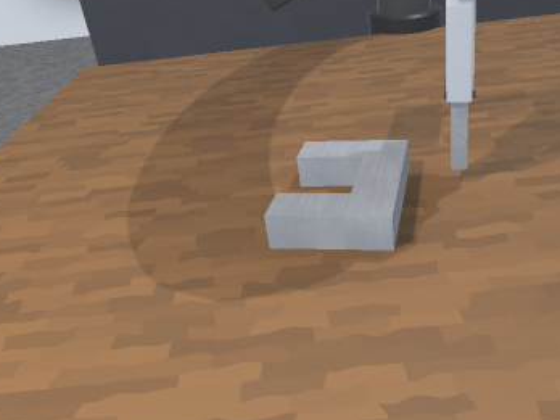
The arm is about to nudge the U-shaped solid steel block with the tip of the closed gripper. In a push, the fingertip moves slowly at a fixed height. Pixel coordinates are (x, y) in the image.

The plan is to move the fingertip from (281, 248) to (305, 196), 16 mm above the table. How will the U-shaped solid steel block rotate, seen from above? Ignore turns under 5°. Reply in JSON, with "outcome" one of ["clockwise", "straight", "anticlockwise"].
{"outcome": "clockwise"}
